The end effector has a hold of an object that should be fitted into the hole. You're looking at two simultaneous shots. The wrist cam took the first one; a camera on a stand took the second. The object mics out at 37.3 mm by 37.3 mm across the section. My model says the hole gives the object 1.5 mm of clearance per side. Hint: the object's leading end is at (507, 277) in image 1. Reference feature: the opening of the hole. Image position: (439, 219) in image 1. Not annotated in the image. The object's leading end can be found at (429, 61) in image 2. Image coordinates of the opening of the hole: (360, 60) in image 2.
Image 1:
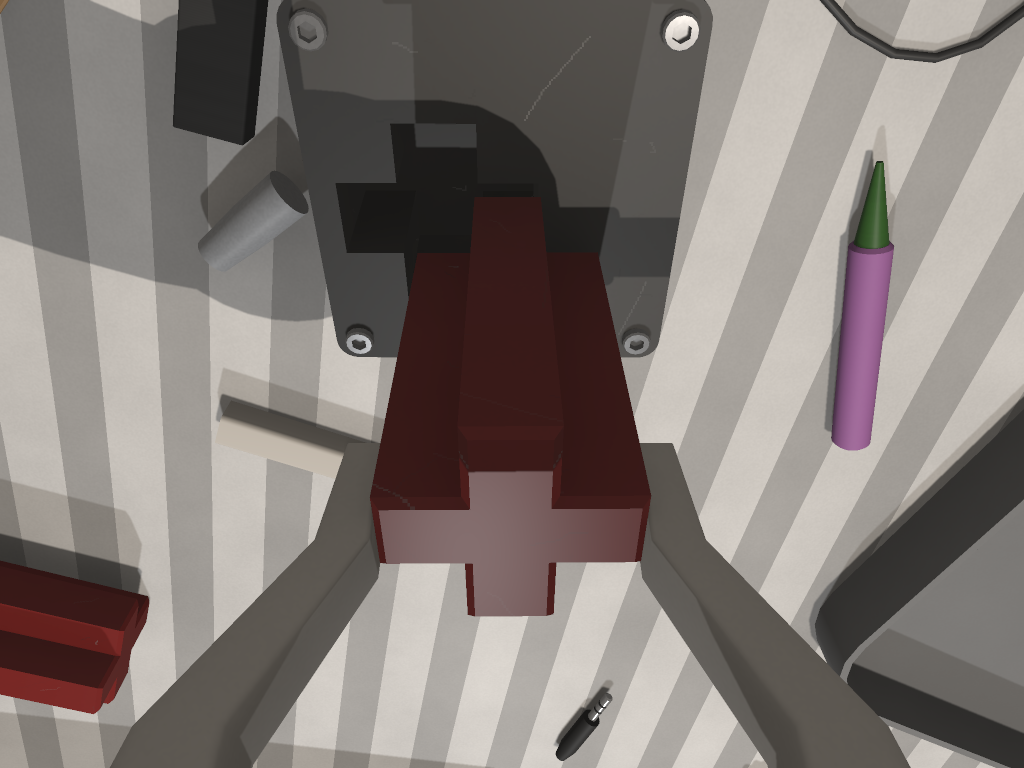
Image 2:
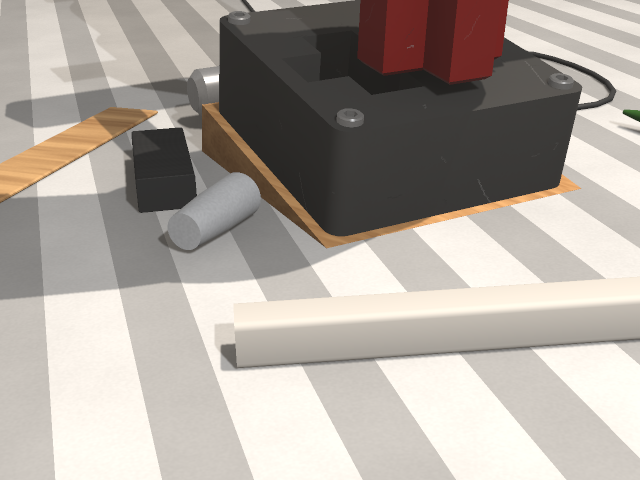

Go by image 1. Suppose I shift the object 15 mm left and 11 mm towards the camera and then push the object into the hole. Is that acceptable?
Not yet. Swing the object's back end 5° away from the camera, pivoting on its tip. Then make that move, and slide it straight in.
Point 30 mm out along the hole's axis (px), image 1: (427, 305)
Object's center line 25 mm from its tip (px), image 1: (508, 342)
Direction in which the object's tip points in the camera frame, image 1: [-0.01, -0.60, 0.80]
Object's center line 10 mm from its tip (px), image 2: (433, 24)
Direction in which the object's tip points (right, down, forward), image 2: [-0.03, 0.87, 0.48]
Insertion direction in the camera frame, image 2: [-0.06, 0.83, 0.55]
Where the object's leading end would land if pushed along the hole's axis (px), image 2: (428, 71)
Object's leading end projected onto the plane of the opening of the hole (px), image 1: (507, 270)
